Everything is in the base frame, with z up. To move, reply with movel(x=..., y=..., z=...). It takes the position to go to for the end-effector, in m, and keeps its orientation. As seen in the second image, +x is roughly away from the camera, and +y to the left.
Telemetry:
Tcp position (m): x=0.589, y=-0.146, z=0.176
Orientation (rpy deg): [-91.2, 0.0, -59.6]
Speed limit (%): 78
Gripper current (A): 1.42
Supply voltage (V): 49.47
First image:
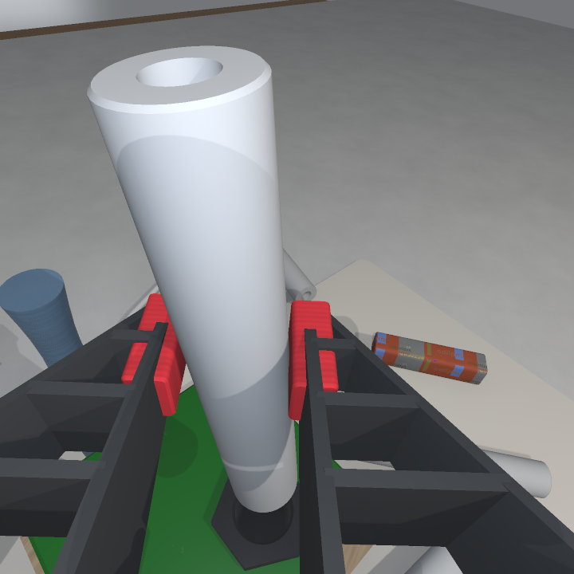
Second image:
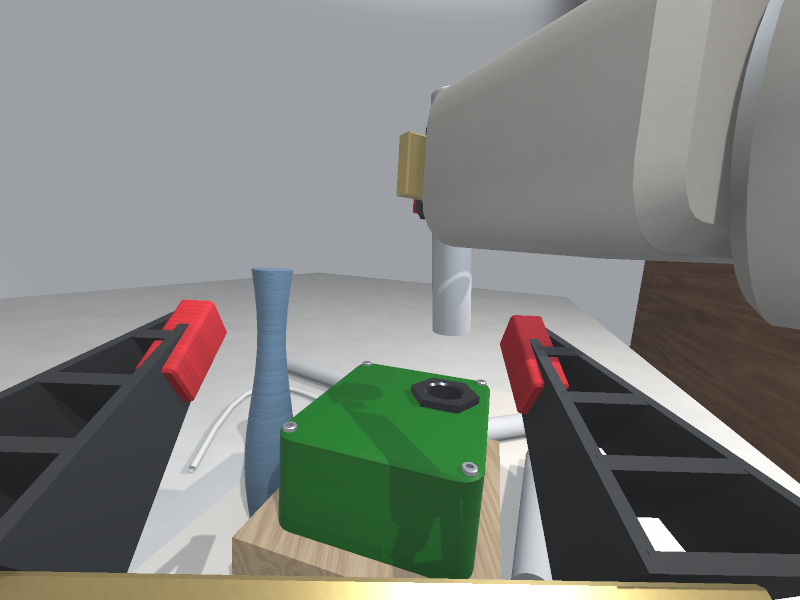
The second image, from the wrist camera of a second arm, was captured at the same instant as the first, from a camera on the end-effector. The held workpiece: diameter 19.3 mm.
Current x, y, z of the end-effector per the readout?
x=0.589, y=-0.146, z=0.176
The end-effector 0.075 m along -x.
movel(x=0.514, y=-0.146, z=0.176)
